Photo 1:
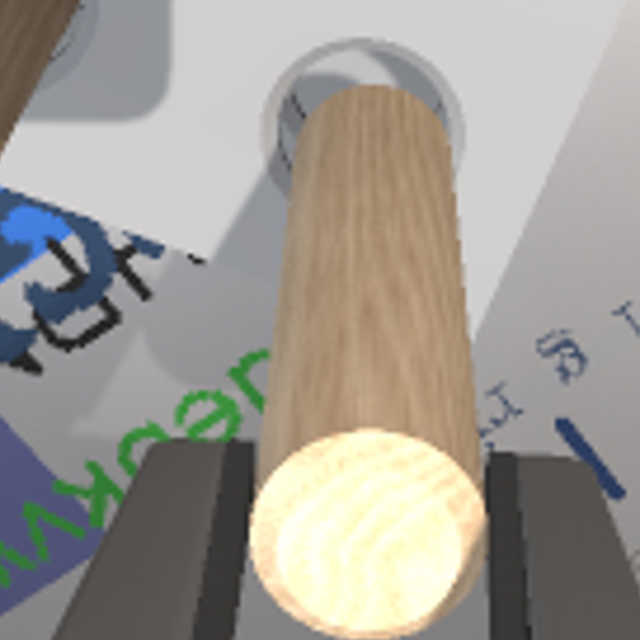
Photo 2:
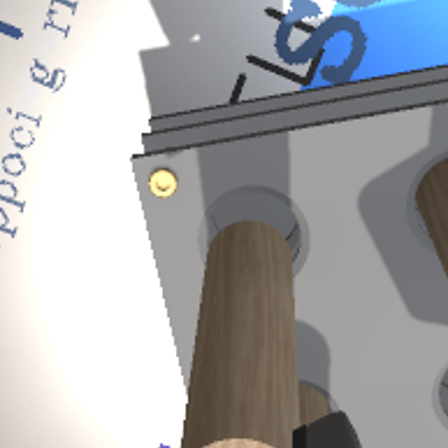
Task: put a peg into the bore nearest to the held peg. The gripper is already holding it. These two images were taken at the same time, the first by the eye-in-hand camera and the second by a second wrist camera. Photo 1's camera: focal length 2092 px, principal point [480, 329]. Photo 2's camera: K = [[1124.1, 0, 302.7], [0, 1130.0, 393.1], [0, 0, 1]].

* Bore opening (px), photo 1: [363, 137]
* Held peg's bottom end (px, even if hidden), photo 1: [373, 154]
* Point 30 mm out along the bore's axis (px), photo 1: [354, 243]
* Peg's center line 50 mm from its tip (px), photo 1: [371, 339]
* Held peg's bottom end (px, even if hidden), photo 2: [249, 257]
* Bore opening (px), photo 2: [254, 240]
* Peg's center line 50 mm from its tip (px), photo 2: [244, 373]
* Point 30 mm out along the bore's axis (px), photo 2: [251, 292]
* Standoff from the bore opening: 7 mm
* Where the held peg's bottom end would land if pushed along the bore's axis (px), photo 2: [250, 246]
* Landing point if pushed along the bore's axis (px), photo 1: [374, 131]
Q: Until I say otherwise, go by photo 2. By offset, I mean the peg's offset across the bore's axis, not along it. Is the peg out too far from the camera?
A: Yes
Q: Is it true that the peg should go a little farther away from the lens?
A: No
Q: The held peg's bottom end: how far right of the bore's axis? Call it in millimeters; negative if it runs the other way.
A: -1
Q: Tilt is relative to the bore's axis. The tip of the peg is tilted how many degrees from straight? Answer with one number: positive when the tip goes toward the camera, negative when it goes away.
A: +2°
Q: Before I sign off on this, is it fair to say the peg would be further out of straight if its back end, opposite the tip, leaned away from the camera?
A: Yes
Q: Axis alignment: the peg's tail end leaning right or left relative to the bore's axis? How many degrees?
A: 0°
